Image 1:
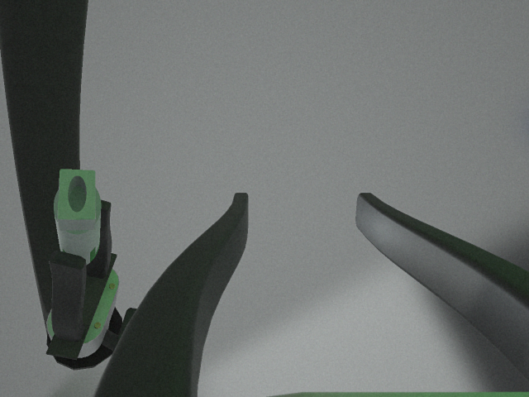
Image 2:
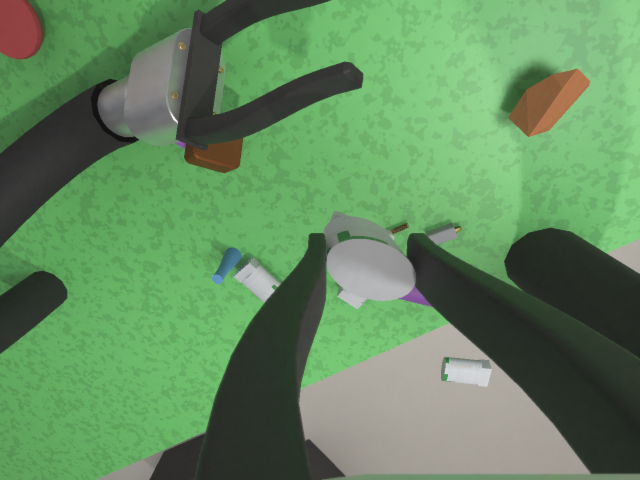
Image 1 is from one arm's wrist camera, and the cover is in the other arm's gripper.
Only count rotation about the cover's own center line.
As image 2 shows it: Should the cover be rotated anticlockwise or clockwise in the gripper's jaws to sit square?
Anticlockwise
